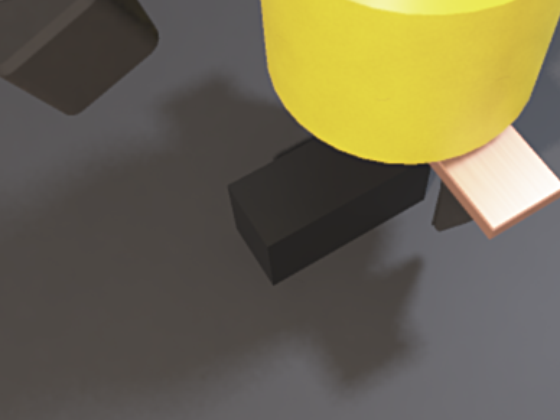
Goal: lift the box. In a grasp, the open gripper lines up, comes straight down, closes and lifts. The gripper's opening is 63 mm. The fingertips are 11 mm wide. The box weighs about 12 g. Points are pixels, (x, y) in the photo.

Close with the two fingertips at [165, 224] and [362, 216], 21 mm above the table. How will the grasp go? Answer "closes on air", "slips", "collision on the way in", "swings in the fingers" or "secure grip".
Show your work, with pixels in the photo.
Way in: a finger hits the box at [364, 187].
Answer: collision on the way in
